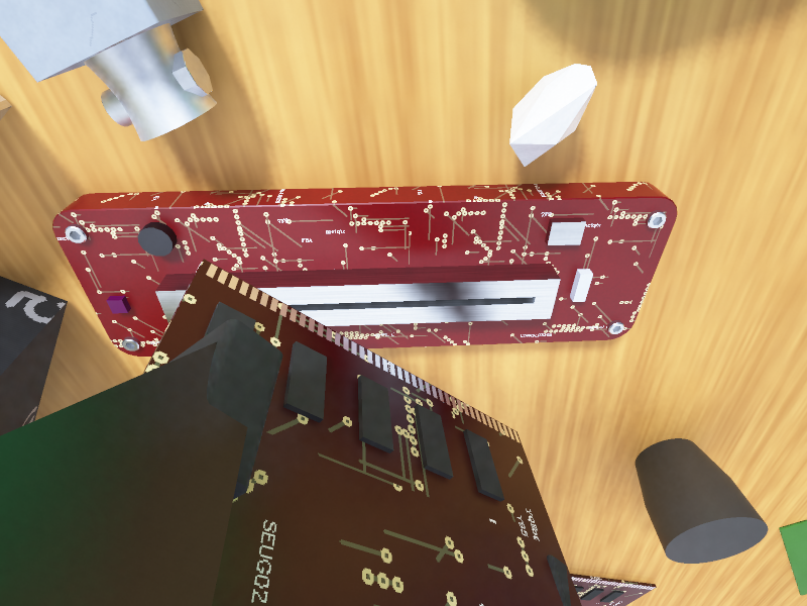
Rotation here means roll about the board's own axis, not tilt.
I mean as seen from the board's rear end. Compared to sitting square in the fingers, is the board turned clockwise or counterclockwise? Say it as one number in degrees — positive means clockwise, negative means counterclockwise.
-12.1

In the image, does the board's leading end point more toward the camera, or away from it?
away

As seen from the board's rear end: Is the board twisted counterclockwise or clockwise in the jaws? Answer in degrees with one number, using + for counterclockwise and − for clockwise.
12.1

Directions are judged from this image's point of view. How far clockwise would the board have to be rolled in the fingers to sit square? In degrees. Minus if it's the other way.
12.1

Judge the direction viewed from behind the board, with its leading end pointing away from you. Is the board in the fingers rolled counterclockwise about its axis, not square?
yes
